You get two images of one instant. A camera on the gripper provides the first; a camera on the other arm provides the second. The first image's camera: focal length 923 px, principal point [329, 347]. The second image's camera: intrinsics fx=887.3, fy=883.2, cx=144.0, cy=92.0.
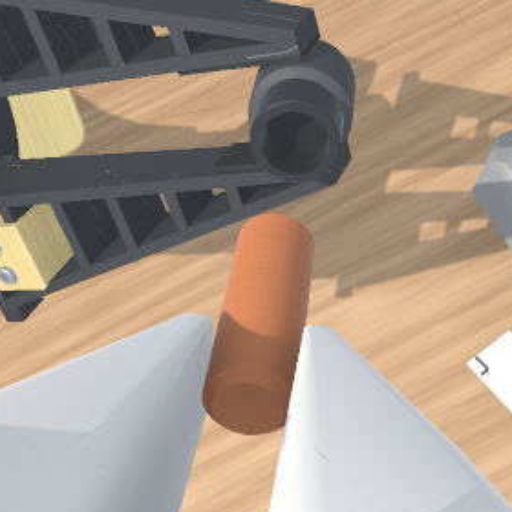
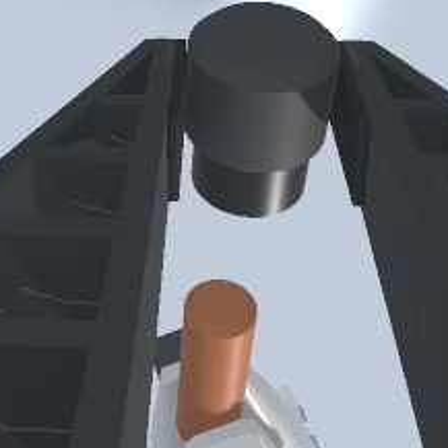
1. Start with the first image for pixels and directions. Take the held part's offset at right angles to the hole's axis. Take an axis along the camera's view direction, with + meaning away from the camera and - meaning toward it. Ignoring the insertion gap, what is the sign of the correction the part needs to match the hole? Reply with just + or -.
-

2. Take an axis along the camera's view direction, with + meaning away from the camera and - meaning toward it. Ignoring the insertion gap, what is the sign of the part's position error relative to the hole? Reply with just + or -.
+

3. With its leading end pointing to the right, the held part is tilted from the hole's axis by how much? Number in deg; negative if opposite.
-1

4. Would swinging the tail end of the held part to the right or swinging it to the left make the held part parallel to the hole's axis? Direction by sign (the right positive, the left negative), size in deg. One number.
-1
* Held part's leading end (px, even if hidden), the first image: [276, 241]
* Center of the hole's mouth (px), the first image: [294, 143]
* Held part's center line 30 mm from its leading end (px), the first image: [253, 376]
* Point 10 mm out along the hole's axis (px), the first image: [289, 174]
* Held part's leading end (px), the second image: [221, 302]
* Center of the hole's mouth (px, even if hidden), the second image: [247, 178]
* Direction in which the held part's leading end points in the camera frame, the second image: [0.02, -0.78, -0.63]
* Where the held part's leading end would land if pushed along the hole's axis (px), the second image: [234, 181]
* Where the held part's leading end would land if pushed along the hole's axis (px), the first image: [293, 154]

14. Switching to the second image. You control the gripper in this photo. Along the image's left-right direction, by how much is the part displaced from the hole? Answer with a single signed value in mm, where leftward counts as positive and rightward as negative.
+2 mm

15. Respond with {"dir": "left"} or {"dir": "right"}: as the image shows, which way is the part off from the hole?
{"dir": "left"}
